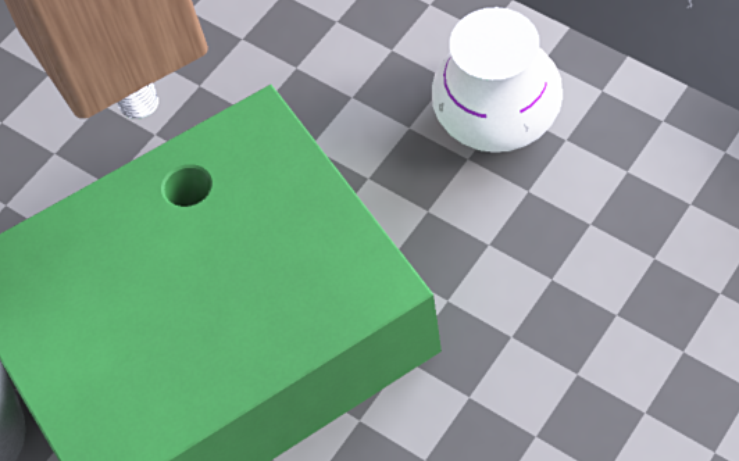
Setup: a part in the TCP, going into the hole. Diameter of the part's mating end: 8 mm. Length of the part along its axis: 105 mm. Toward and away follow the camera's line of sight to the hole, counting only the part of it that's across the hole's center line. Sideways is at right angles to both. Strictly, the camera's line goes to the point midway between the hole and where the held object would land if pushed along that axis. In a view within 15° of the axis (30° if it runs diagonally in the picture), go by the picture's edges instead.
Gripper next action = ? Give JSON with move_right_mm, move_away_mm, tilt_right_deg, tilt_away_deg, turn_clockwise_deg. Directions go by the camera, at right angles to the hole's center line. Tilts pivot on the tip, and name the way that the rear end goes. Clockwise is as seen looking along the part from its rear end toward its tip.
{"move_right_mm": 2.8, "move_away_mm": -11.3, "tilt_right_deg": 0, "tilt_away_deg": 0, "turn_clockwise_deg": 0}
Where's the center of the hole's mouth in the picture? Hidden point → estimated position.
(186, 185)
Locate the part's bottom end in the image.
(138, 103)
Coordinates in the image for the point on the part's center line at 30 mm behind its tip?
(101, 10)
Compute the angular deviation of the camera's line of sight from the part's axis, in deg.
37°
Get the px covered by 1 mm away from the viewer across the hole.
4.0
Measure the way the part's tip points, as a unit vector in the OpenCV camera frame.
[0.01, 0.52, 0.86]
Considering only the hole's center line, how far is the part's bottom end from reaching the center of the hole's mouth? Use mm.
17 mm
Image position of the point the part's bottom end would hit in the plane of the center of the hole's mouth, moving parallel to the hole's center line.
(157, 149)
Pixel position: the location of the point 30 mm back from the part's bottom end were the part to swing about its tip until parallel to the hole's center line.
(100, 9)
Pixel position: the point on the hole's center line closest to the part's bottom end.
(169, 141)
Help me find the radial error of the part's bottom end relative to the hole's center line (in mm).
12 mm
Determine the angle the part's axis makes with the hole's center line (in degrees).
0°
